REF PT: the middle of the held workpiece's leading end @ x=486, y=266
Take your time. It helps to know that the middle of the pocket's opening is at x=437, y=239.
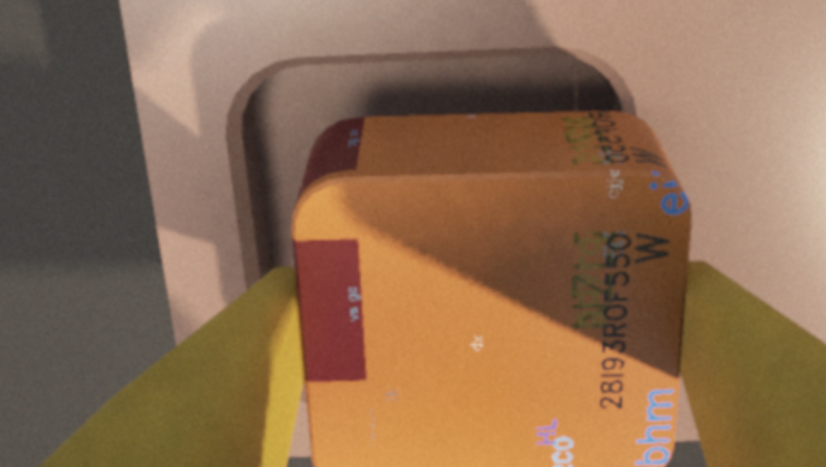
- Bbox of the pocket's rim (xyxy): [230, 56, 625, 401]
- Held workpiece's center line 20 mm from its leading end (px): x=493, y=346
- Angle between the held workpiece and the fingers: 3 degrees
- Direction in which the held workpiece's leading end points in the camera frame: [-0.03, -0.36, 0.93]

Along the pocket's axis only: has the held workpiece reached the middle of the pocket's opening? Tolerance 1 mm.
No
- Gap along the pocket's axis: 4.7 mm
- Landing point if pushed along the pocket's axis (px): x=485, y=251

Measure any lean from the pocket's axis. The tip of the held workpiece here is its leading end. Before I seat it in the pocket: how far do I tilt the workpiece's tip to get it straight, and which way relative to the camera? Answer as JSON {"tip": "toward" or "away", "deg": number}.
{"tip": "away", "deg": 2}

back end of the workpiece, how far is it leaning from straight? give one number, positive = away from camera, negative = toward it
+2°

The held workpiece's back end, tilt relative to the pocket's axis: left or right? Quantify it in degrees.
Right, 1 degree

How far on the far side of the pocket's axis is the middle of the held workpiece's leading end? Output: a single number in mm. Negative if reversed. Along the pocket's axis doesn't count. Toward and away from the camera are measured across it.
2.2

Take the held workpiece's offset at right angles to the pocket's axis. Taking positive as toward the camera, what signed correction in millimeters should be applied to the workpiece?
+2.2 mm

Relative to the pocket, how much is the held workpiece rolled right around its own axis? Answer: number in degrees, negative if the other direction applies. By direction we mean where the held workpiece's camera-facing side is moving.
2

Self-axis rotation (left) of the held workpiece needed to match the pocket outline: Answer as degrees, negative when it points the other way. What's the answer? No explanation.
2

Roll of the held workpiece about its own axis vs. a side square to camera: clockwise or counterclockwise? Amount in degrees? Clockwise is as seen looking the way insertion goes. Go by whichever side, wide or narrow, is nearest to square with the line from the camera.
Clockwise, 4 degrees
